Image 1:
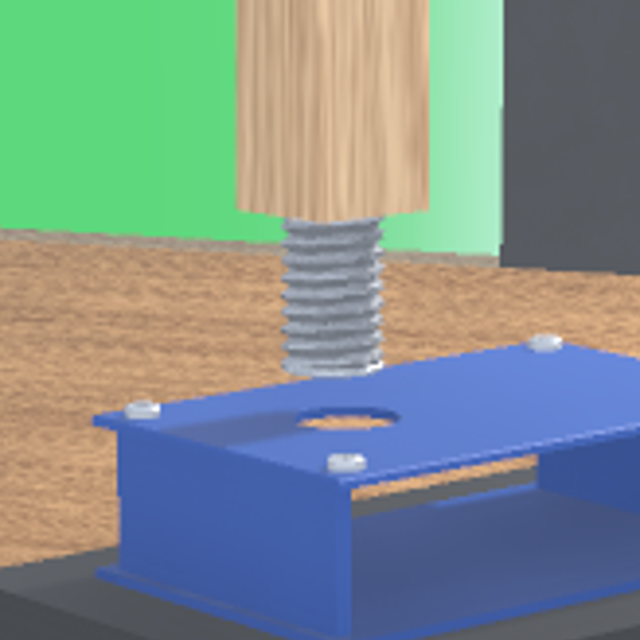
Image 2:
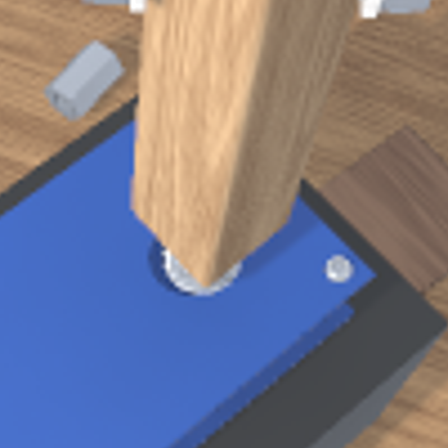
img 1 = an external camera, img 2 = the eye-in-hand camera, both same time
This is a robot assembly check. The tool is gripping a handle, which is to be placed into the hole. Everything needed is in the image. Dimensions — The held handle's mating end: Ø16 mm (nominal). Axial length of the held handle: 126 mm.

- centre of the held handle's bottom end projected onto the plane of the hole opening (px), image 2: (198, 270)
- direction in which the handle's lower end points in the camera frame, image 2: [0.02, 0.45, 0.89]
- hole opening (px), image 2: (188, 257)
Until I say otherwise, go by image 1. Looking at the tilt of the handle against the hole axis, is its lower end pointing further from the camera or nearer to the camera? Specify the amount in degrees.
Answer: 1 deg nearer
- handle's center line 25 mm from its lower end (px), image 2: (210, 209)
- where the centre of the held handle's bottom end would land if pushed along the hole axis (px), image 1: (332, 413)
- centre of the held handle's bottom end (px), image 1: (332, 369)
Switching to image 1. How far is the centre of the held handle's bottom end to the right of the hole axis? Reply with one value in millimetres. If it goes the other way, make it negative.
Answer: -2.1
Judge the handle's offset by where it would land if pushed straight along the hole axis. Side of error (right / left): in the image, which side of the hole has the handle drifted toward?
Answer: Left
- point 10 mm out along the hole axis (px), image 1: (346, 351)
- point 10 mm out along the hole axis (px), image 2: (191, 239)
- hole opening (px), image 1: (346, 417)
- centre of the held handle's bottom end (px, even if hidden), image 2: (201, 258)
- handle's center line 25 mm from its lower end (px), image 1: (332, 201)
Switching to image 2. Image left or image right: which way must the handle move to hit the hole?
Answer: Image left
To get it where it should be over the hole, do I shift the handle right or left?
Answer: left
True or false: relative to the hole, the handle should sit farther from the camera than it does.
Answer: True
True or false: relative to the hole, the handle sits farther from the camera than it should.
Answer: False
